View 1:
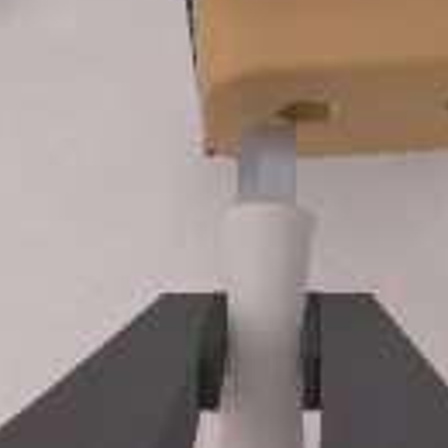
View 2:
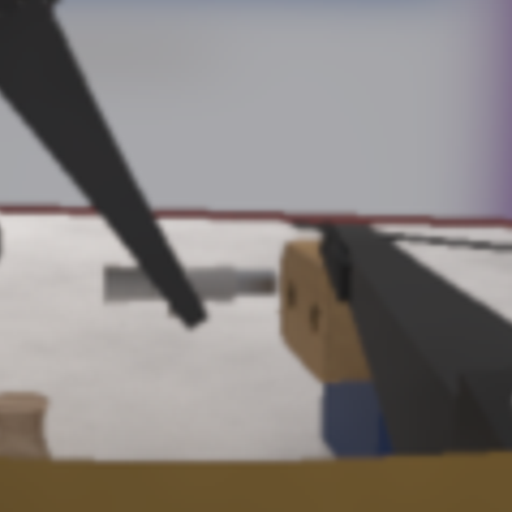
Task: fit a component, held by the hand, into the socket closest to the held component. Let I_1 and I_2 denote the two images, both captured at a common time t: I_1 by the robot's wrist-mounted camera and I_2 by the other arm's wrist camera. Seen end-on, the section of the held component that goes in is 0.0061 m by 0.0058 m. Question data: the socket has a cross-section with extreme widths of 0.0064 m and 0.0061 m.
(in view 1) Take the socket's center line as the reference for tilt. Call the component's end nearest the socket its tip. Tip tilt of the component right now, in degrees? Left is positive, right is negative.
-5.4°
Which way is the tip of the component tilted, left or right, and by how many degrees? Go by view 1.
Right, 5.4 degrees
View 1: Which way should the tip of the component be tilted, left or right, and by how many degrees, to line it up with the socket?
Left, 5.4 degrees
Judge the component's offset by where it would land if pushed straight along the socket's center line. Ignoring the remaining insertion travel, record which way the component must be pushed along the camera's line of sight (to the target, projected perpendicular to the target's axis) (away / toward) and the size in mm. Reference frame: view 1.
Away, 1.9 mm
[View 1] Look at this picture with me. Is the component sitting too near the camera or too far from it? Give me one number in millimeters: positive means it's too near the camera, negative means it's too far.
+1.9 mm
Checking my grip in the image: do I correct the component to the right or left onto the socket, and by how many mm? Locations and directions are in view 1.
Right, 3.6 mm
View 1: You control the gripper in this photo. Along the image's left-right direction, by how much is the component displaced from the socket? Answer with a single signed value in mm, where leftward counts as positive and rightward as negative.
+3.6 mm
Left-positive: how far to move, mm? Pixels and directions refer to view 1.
-3.6 mm
